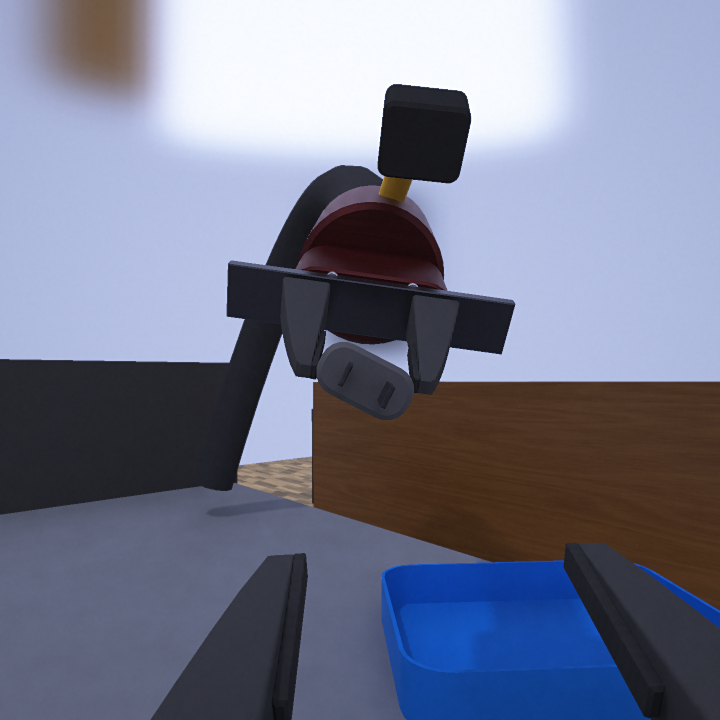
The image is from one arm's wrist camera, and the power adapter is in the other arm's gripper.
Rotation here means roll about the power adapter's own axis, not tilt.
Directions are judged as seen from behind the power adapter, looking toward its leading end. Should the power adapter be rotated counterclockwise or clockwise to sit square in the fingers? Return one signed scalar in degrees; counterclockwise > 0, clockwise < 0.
-19
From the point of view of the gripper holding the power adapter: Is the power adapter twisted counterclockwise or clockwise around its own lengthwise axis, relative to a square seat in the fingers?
Counterclockwise
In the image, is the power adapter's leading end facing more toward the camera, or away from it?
Toward
